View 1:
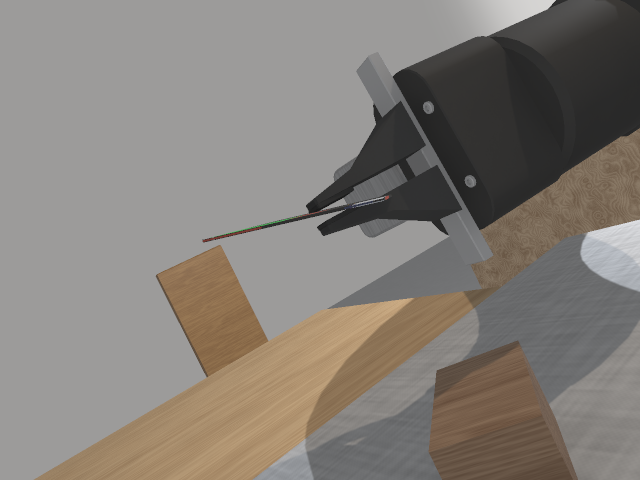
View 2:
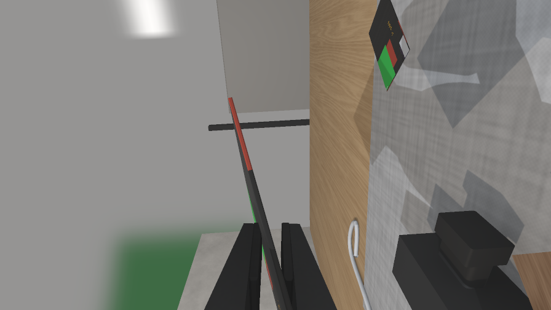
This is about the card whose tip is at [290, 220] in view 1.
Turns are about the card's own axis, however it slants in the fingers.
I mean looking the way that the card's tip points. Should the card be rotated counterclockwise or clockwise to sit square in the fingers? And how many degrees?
Clockwise, 17°

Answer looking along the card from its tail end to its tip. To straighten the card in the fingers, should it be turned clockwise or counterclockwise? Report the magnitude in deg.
Clockwise, 17°

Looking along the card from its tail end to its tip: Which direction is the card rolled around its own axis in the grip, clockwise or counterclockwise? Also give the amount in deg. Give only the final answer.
Counterclockwise, 17°
